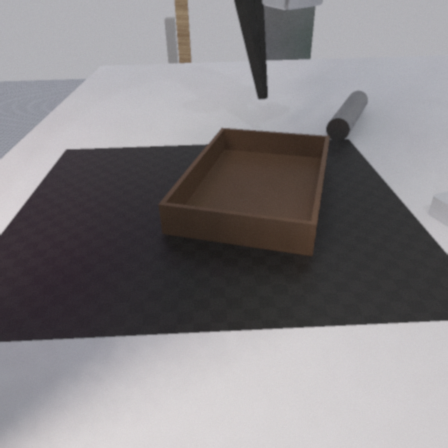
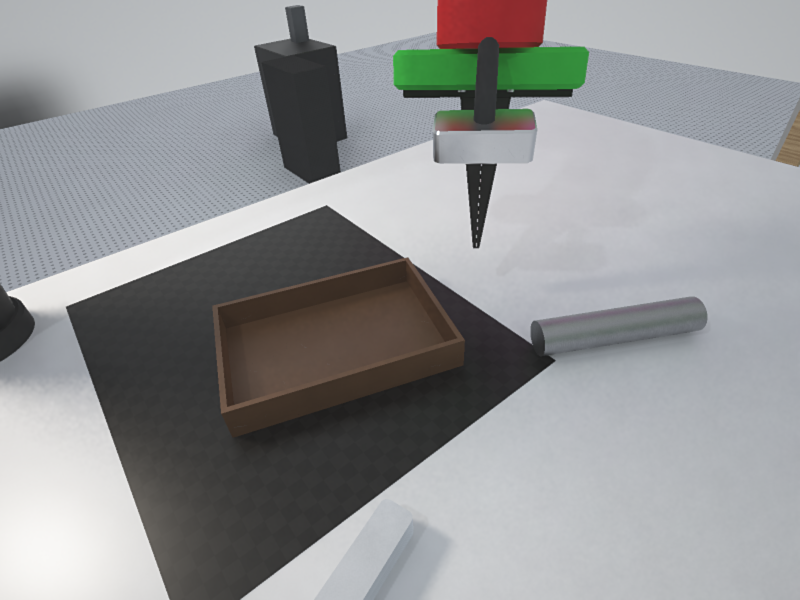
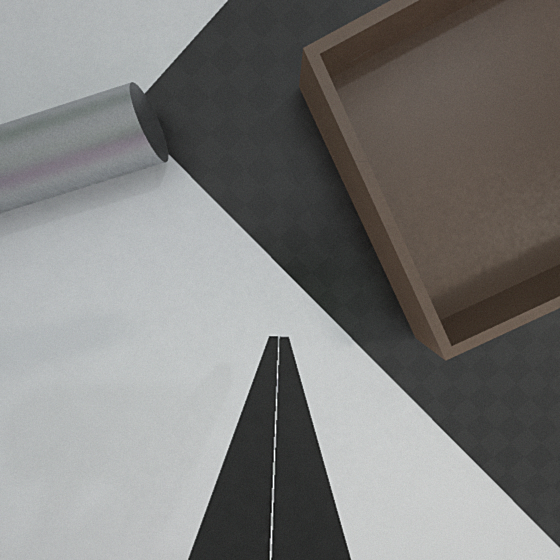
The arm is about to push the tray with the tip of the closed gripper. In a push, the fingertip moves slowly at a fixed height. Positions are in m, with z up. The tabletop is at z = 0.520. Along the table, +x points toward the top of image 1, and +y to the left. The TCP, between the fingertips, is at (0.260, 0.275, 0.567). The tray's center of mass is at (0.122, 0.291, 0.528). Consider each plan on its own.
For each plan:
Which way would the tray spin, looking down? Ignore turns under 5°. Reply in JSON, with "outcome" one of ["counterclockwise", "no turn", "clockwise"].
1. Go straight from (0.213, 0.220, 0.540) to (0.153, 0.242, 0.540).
{"outcome": "clockwise"}
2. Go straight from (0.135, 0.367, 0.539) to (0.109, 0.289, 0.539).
{"outcome": "counterclockwise"}
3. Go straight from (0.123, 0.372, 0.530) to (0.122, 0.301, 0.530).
{"outcome": "no turn"}
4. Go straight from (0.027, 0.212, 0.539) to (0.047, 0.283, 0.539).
{"outcome": "clockwise"}
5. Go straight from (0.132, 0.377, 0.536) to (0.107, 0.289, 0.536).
{"outcome": "counterclockwise"}
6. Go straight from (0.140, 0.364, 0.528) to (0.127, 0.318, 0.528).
{"outcome": "no turn"}
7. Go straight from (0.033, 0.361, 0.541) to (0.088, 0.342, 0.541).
{"outcome": "clockwise"}
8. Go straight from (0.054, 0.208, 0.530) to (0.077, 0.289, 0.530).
{"outcome": "clockwise"}
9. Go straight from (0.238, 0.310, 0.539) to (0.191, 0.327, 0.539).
{"outcome": "counterclockwise"}
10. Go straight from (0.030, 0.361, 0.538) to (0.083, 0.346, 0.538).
{"outcome": "clockwise"}
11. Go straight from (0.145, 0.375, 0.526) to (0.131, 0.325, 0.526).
{"outcome": "no turn"}
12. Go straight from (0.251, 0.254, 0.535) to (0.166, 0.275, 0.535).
{"outcome": "no turn"}
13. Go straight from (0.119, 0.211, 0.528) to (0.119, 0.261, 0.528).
{"outcome": "no turn"}
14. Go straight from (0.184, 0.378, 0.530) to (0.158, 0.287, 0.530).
{"outcome": "clockwise"}
